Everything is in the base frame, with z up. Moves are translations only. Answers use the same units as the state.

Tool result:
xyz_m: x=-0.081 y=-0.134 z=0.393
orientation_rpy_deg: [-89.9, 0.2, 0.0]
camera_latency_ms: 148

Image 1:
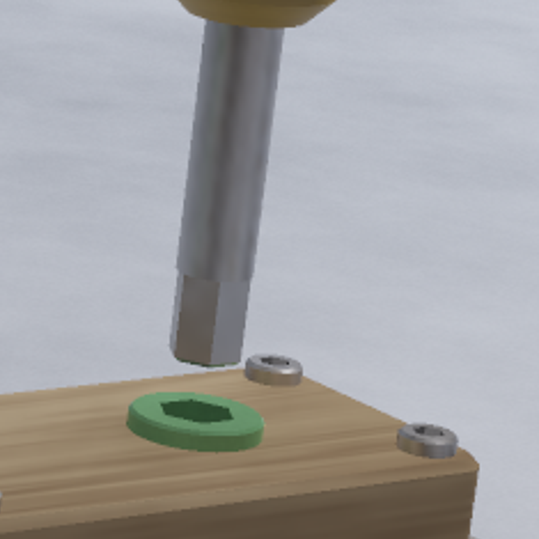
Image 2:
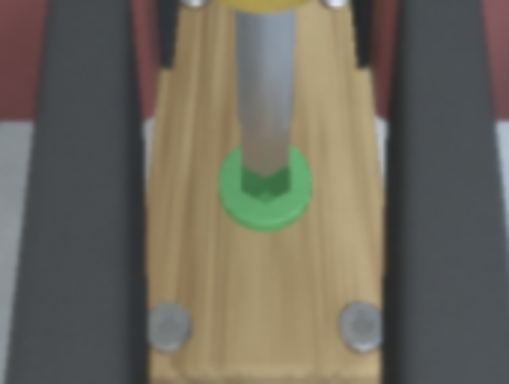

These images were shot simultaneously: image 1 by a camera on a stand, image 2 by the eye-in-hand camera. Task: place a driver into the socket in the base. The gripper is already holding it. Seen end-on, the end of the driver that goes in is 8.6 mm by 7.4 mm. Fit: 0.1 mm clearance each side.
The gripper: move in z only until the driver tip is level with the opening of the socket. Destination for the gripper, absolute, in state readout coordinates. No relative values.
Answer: x=-0.081 y=-0.134 z=0.387
